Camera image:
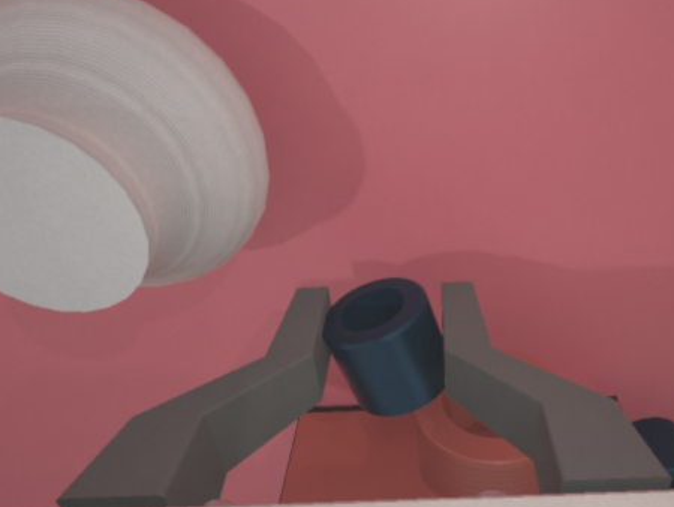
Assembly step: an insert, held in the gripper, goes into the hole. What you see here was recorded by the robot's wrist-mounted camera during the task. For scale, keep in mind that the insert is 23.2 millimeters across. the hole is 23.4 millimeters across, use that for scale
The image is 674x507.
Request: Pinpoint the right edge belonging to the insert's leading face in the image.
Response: (452, 367)

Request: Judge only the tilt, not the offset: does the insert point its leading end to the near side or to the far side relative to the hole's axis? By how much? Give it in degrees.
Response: Near side, 1 degree

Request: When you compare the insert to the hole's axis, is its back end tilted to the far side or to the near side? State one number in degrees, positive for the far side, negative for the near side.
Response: 1

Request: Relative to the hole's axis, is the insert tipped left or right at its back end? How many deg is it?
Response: Left, 15 degrees

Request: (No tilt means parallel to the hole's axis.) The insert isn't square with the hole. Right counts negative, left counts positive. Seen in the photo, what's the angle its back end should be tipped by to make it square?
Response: -15°

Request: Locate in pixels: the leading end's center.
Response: (403, 377)

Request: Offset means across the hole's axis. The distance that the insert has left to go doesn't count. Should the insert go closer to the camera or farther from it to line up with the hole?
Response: Closer

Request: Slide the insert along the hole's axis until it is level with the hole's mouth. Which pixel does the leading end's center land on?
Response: (405, 396)

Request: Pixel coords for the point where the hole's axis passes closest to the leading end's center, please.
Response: (493, 379)

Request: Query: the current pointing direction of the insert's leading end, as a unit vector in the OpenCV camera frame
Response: [0.29, 0.76, 0.58]

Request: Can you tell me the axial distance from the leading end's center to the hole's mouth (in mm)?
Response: 6.0 mm

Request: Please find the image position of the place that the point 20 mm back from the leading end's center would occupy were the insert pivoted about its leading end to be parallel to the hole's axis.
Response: (396, 306)

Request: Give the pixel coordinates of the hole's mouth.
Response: (492, 398)

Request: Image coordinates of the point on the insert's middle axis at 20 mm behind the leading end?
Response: (372, 309)

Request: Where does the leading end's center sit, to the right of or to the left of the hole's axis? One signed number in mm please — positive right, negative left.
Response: -20.2
